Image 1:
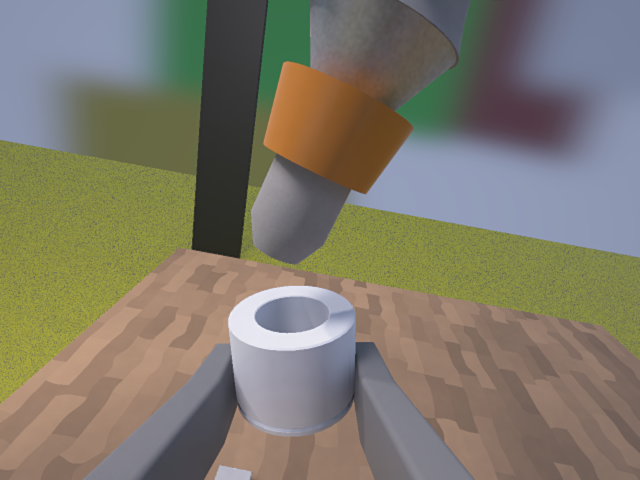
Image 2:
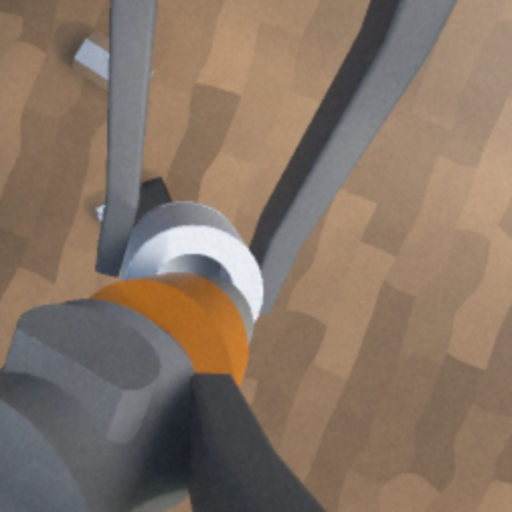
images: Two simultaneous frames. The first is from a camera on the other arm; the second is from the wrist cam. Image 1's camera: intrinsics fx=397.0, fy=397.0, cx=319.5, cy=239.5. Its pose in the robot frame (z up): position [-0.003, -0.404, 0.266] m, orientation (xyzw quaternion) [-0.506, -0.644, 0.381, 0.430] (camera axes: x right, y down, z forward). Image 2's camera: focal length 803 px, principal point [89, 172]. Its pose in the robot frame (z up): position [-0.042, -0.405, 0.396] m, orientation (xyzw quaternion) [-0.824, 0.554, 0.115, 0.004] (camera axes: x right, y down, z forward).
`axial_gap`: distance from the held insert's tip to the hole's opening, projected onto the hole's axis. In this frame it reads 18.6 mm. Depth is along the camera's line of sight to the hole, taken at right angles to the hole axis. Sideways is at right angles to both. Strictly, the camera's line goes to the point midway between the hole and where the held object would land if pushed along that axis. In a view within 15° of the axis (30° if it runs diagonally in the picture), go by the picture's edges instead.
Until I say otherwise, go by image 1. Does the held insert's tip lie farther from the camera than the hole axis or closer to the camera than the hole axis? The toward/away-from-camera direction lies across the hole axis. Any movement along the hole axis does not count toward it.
closer

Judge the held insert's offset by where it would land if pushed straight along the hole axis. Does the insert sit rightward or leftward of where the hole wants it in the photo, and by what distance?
Leftward, 3.0 mm

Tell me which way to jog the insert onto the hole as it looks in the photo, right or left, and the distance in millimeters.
Right, 3.0 millimeters

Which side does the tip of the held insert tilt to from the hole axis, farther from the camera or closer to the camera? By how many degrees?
2.2° closer

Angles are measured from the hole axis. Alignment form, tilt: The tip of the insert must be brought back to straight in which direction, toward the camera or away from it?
The tip must be brought back 2.2° away from the camera.

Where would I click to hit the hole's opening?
[292, 312]

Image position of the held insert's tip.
[276, 251]

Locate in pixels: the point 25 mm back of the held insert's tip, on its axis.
[322, 154]

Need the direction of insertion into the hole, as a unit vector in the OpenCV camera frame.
[0.02, 0.95, 0.32]

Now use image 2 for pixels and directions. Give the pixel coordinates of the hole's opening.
[192, 294]

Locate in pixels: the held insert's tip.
[219, 309]

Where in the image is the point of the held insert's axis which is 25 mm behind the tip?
[174, 348]

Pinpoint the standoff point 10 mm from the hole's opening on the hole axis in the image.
[197, 309]

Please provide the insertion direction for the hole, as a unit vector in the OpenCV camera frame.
[0.02, -0.19, 0.98]

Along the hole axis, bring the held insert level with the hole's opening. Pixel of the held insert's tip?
[208, 280]

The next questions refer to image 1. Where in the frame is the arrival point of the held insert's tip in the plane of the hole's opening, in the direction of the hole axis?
[280, 320]

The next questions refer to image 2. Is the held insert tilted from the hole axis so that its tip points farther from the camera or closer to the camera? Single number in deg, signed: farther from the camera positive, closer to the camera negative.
+12.1

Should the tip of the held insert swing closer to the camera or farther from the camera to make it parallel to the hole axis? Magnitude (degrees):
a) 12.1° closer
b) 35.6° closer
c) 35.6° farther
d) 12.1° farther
a

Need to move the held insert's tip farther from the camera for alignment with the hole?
yes
